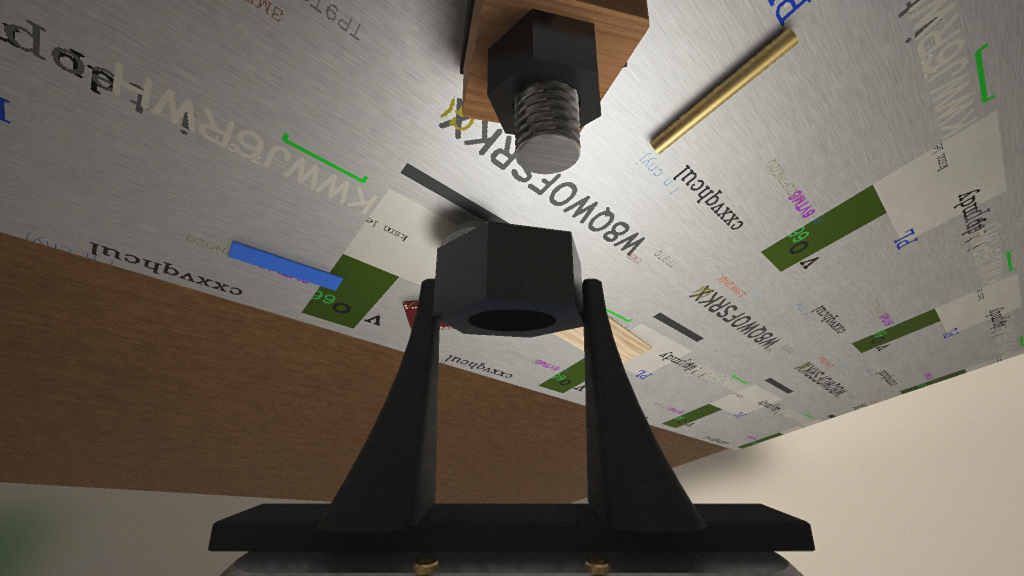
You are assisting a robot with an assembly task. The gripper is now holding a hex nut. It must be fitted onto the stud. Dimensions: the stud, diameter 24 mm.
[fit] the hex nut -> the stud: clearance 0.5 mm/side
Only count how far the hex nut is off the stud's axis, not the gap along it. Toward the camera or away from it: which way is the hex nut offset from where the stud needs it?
Toward
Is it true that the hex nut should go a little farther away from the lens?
Yes
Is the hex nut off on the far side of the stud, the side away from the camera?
No
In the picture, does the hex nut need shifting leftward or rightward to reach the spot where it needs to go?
It needs shifting rightward.
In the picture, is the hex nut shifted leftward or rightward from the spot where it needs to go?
It's shifted leftward.
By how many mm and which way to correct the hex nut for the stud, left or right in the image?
12.0 mm right
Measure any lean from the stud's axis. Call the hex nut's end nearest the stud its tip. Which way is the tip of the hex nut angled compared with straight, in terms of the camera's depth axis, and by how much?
Away from the camera, 4°
